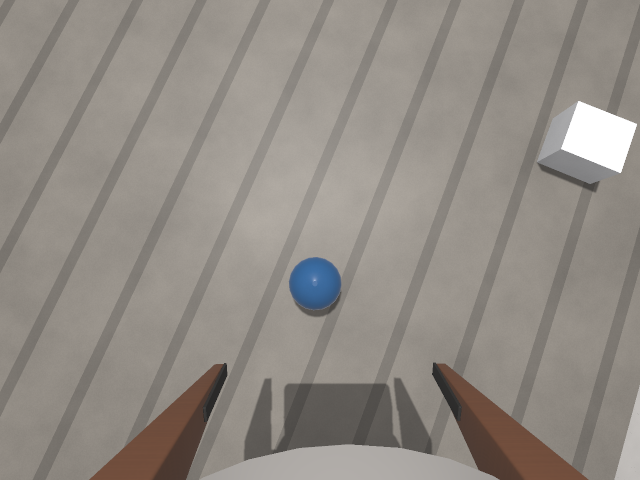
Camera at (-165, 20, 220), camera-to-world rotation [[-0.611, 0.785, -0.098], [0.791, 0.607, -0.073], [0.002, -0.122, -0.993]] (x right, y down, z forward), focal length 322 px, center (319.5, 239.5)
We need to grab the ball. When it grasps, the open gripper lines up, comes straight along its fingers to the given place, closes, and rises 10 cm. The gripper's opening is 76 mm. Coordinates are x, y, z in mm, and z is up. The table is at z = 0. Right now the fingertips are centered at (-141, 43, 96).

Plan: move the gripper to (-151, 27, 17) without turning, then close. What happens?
It slips out as the fingers close.

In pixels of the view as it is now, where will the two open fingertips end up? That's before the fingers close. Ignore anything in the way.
(252, 305) and (375, 304)

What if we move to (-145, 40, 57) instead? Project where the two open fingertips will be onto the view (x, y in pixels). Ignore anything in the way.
(250, 337) and (405, 336)

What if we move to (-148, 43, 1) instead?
(273, 321) and (387, 321)
